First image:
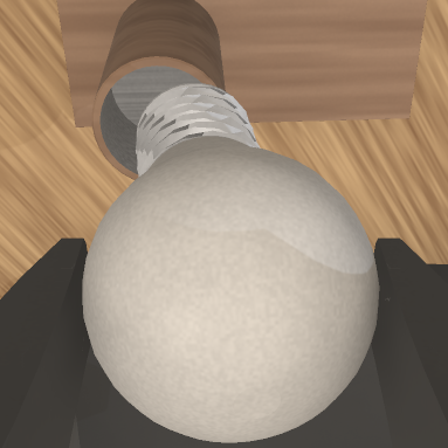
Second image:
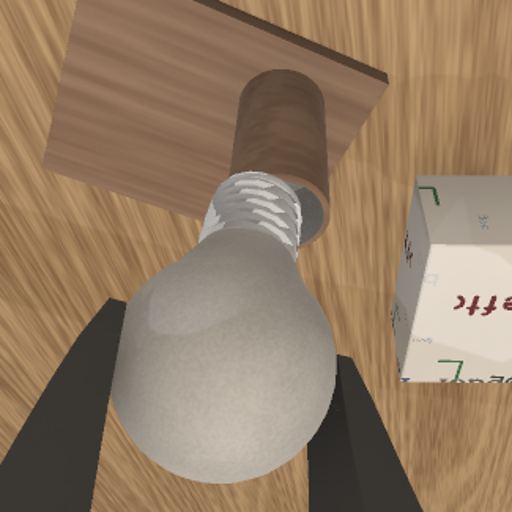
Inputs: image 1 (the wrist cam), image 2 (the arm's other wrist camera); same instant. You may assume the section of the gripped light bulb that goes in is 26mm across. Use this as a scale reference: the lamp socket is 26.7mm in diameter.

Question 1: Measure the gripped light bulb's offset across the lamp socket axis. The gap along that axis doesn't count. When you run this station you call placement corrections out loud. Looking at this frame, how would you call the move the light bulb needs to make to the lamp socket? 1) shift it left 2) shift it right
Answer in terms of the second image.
2
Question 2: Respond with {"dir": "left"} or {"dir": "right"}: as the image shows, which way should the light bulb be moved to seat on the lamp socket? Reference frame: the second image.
{"dir": "right"}
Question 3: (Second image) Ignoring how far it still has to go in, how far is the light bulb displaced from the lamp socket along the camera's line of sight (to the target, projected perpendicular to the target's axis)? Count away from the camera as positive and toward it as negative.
-4 mm
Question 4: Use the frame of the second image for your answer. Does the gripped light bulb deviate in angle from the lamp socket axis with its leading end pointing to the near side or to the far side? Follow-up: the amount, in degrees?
far side, 5 degrees
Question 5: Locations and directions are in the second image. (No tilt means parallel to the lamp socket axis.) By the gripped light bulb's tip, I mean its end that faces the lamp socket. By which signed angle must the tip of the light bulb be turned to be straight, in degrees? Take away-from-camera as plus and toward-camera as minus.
-5°
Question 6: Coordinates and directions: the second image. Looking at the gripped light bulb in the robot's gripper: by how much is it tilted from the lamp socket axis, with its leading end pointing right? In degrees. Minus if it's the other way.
4
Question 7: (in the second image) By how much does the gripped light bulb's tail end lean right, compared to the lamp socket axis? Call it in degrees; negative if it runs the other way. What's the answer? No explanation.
-4
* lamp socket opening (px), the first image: (160, 125)
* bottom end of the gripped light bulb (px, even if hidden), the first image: (192, 135)
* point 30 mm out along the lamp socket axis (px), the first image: (155, 189)
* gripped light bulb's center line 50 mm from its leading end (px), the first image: (225, 273)
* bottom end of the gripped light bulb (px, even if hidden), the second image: (256, 207)
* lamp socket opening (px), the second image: (277, 216)
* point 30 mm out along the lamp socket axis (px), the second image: (274, 296)
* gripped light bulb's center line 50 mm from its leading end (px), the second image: (228, 343)
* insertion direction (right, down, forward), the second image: [0.03, -0.70, 0.72]
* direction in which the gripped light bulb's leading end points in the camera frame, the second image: [0.10, -0.62, 0.78]
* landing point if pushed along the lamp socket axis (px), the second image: (257, 204)
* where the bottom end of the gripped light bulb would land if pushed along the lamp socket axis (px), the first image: (192, 132)
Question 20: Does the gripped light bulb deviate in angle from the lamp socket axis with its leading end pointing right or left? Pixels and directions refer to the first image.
left
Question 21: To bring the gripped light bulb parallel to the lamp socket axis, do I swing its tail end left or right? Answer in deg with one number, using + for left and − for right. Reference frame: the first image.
6
